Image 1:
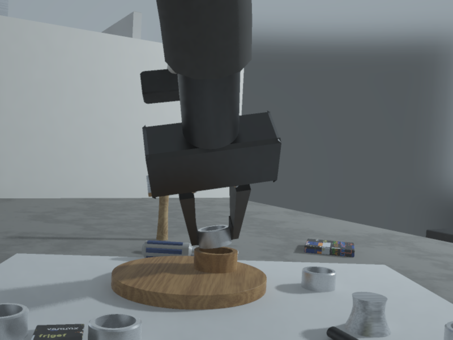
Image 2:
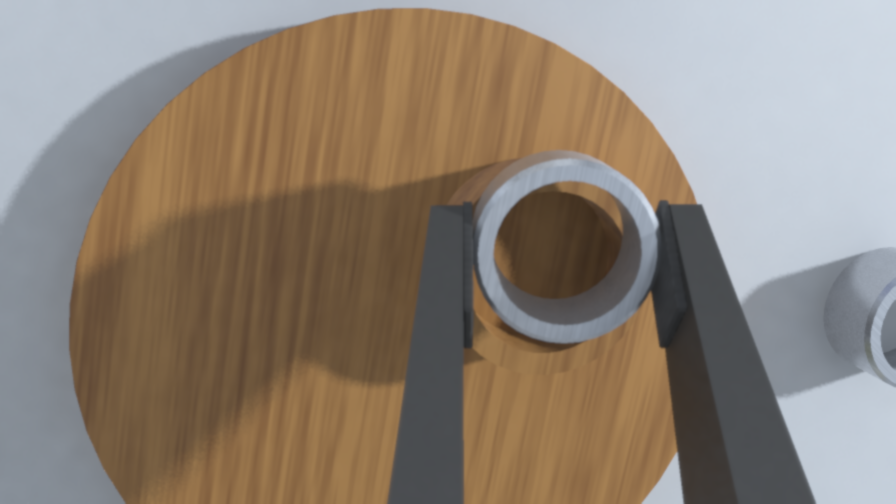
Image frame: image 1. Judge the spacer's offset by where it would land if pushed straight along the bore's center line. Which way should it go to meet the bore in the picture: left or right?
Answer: Right
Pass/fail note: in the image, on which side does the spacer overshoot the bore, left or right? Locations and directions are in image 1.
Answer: Left
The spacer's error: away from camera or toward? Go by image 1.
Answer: Away from the camera.
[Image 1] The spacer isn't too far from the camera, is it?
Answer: Yes, it is.
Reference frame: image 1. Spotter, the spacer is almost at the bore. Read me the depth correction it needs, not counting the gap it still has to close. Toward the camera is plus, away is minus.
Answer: +8.2 mm
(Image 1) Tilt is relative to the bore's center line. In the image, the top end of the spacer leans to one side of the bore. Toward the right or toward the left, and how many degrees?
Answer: Toward the left, 10°
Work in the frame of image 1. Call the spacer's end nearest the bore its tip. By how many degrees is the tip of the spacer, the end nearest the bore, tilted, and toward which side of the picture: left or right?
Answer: 10° to the right
